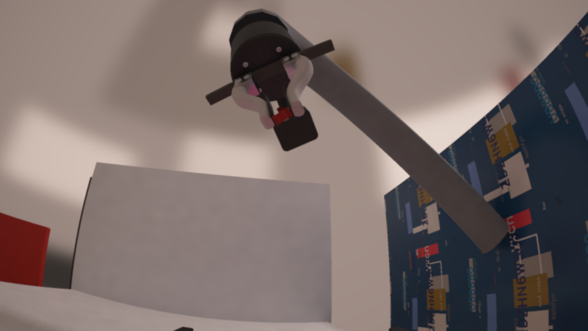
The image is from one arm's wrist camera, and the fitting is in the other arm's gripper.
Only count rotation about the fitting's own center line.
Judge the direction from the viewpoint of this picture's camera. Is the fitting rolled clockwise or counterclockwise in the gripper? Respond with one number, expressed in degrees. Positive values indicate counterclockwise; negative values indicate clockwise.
9
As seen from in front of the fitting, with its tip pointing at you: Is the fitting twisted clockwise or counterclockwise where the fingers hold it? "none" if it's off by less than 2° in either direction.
counterclockwise
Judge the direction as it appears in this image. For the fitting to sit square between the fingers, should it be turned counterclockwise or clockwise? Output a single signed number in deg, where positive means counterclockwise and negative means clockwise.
-9
